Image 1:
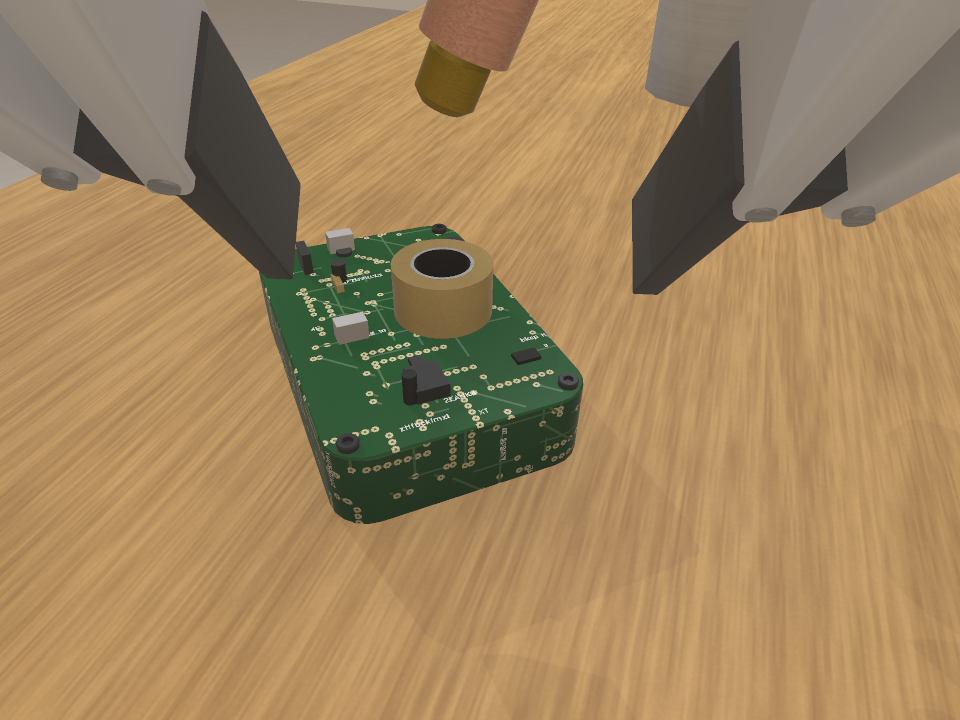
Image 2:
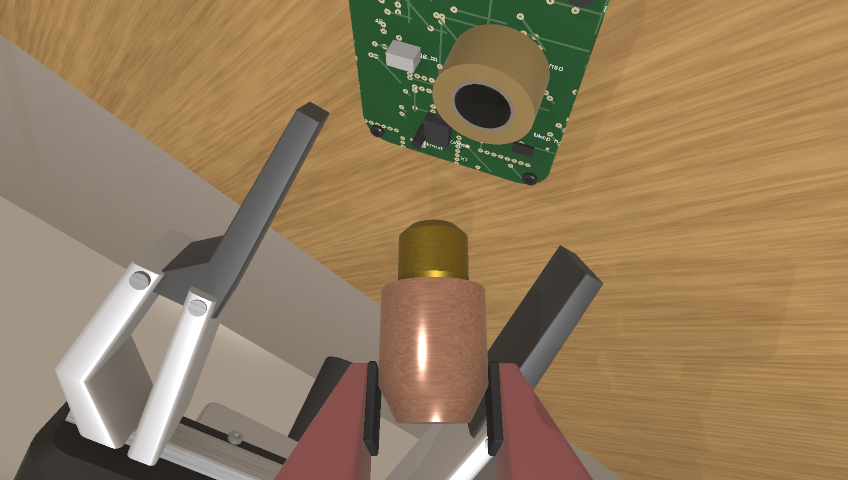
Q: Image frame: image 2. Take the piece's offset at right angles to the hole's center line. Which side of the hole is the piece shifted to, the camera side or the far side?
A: The camera side, 3.1 mm.

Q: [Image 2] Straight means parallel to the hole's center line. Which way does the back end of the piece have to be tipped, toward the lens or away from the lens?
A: Toward the lens

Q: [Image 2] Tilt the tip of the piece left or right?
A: Right

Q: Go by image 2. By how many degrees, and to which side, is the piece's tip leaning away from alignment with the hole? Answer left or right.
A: 22 degrees, left

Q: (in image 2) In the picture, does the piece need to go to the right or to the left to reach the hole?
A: It needs to go to the left.

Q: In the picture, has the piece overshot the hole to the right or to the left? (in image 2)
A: It has overshot to the right.

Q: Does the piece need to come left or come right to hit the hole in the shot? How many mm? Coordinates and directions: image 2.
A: Left, 1.0 mm
